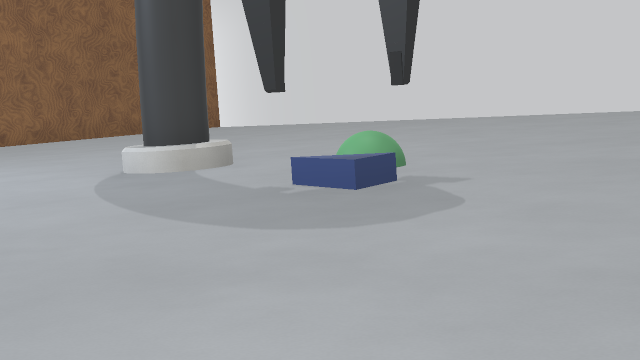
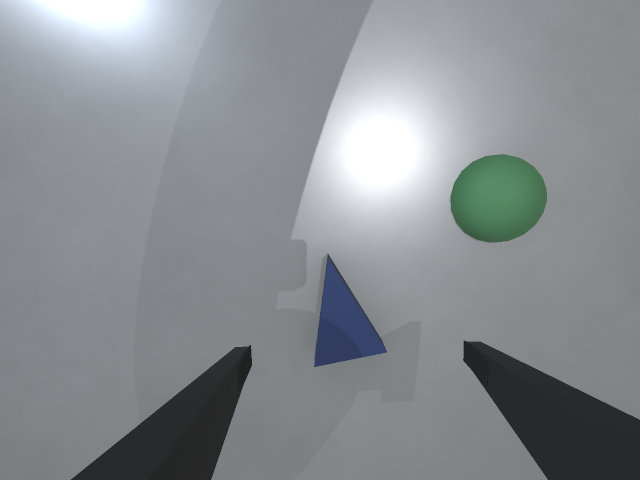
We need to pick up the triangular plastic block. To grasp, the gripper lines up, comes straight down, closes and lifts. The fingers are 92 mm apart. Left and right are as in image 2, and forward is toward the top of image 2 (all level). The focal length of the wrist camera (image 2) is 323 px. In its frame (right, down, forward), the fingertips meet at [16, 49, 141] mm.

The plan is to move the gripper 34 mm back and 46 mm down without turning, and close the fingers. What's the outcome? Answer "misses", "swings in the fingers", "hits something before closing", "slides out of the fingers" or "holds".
misses

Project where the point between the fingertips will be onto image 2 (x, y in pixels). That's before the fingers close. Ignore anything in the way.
[348, 371]

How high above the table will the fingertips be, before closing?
8 mm

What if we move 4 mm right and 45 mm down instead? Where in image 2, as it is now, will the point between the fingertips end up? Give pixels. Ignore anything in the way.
[355, 316]

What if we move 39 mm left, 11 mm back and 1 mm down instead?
[267, 374]

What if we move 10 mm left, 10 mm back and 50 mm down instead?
[331, 329]

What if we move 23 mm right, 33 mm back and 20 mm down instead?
[396, 395]
